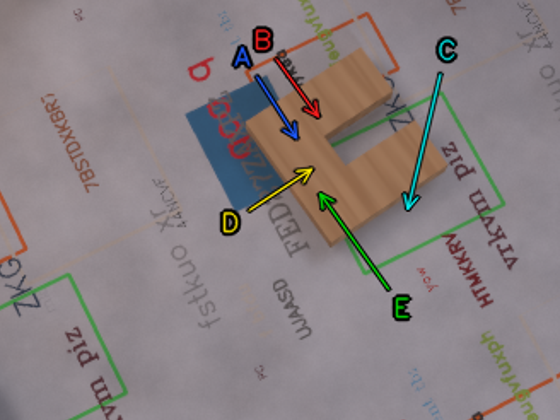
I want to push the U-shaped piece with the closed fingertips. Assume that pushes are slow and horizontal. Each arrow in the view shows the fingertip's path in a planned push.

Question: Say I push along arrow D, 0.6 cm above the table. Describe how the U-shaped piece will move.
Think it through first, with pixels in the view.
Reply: The push goes from (249, 210) to (311, 169).
In the view, it goes mostly right.
The center of mass is at (341, 149).
The push's line passes through the center of mass.
Pushing right, through the center of mass, slides it with almost no turn.
Answer: It slides along with almost no turn.
